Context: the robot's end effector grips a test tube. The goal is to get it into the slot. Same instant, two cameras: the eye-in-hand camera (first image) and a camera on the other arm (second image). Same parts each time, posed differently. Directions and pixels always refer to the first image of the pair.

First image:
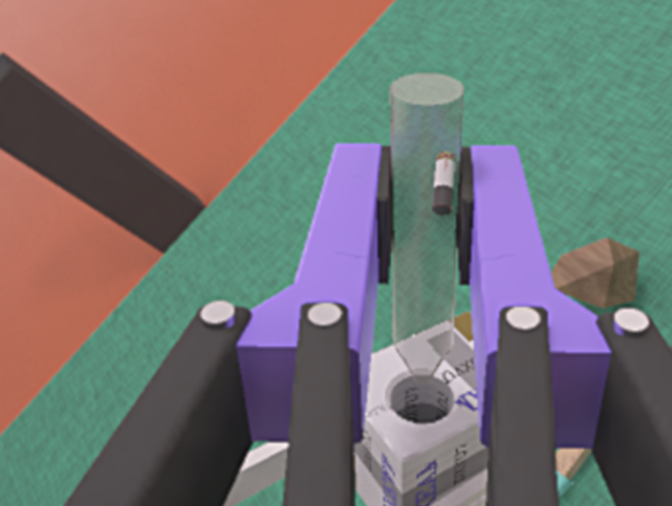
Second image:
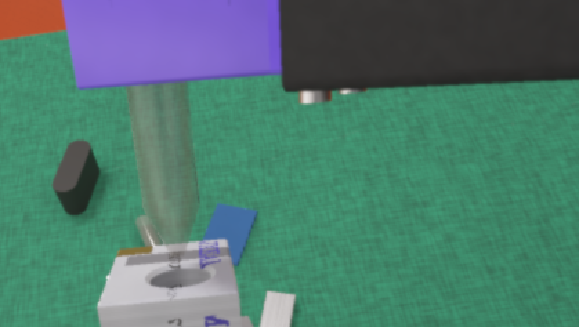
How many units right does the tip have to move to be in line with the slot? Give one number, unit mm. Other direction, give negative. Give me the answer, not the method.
0.0
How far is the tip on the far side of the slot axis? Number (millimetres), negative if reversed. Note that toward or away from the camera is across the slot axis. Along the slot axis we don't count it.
0.0

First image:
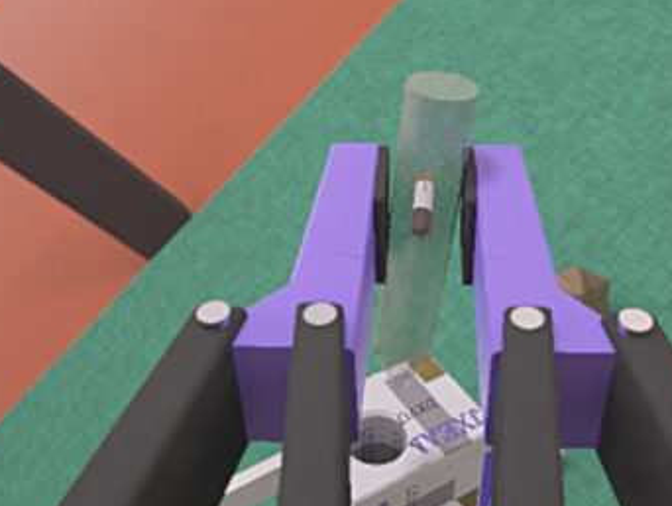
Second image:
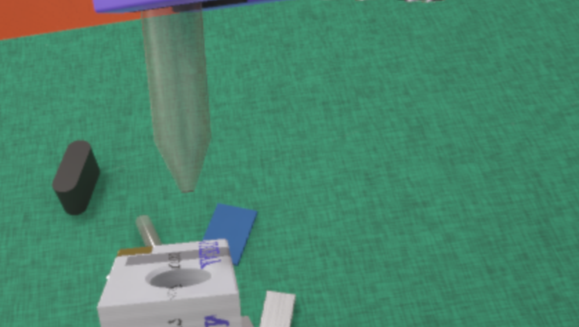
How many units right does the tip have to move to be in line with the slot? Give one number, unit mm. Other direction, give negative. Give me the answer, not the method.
-4.9
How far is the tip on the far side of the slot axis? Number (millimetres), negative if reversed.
-1.7

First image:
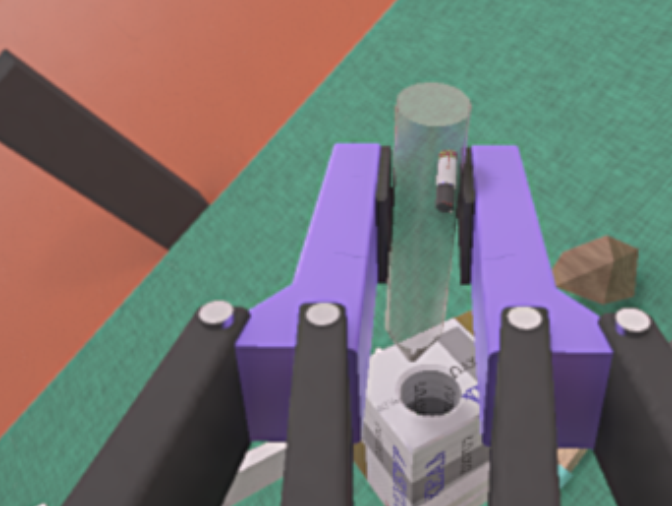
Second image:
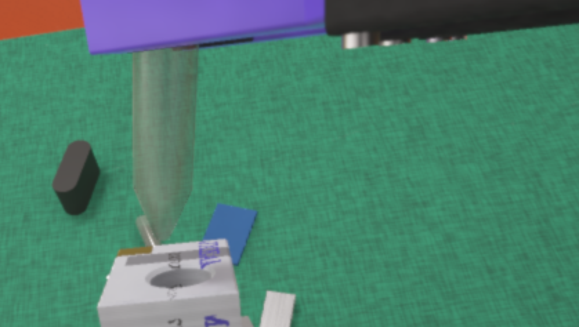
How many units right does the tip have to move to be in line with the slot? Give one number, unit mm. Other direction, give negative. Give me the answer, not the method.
4.8
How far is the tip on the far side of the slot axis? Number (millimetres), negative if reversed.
0.4

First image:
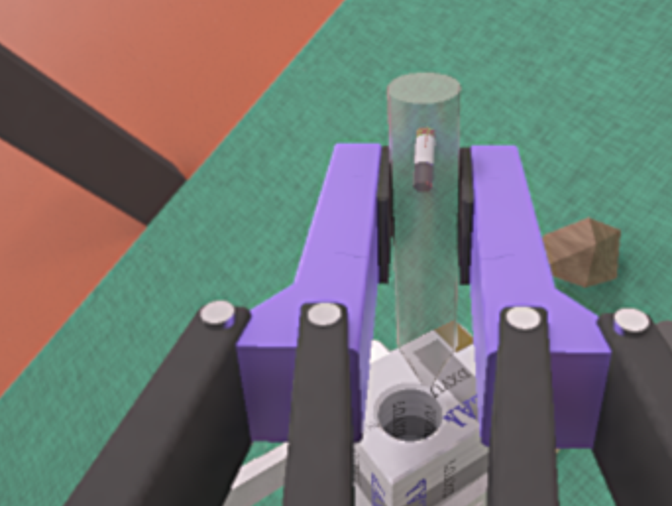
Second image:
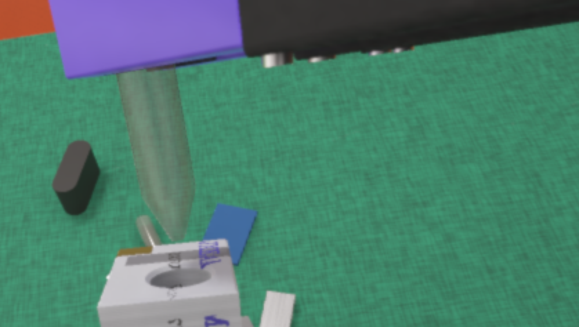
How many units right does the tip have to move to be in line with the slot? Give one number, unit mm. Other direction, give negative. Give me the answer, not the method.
-4.0
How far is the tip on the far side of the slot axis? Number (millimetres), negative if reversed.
2.6

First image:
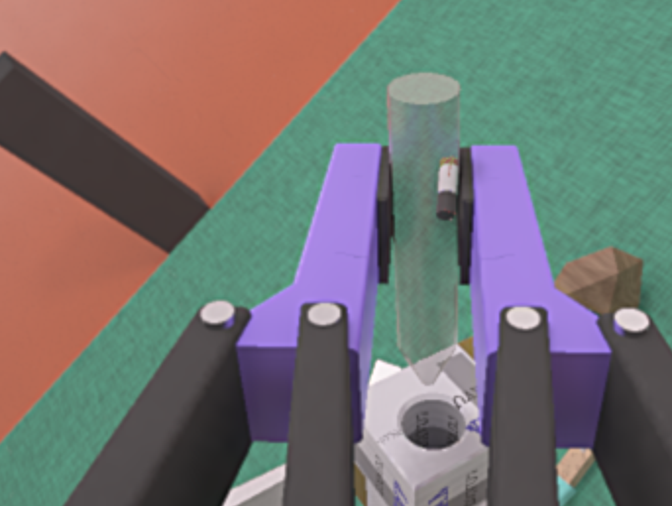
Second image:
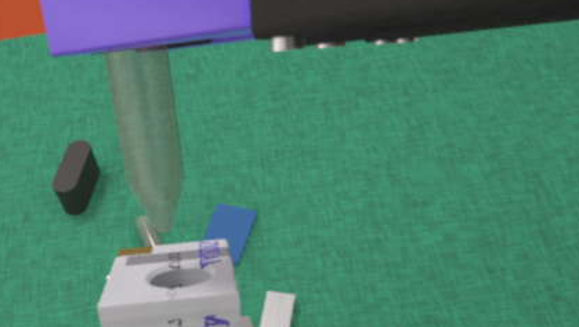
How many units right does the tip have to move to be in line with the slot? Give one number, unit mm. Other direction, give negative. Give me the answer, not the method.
1.5
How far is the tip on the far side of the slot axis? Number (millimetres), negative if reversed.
1.9

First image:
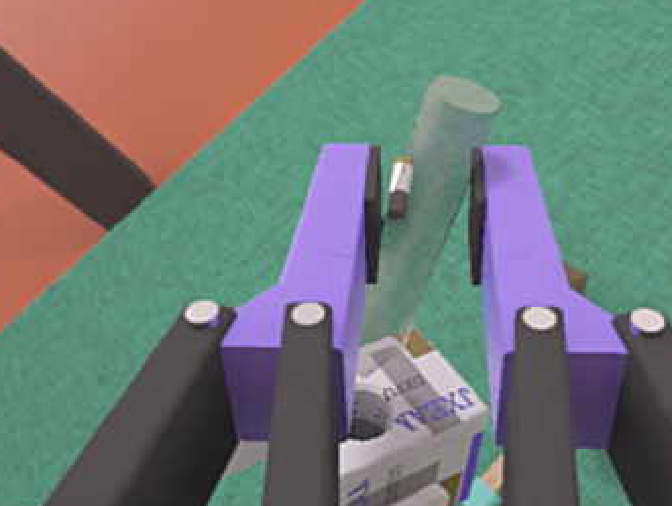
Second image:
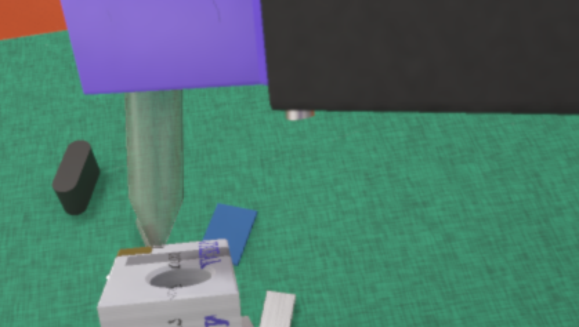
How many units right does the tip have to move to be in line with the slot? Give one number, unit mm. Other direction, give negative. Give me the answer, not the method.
0.7
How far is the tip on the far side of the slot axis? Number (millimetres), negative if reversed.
5.5
